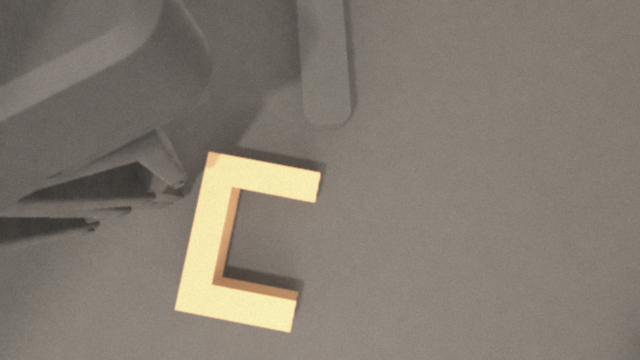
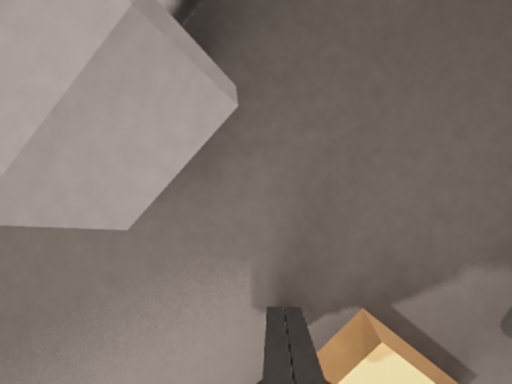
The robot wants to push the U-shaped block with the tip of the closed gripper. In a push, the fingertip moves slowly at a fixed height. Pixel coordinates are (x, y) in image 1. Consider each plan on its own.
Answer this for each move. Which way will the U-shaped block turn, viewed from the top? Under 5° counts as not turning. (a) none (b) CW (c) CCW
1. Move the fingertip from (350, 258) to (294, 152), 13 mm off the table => c
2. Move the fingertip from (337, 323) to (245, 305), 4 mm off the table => b
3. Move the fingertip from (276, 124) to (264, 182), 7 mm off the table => a
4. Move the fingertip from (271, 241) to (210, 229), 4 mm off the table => a
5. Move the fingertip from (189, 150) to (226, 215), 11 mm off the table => b
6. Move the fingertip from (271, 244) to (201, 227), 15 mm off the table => a
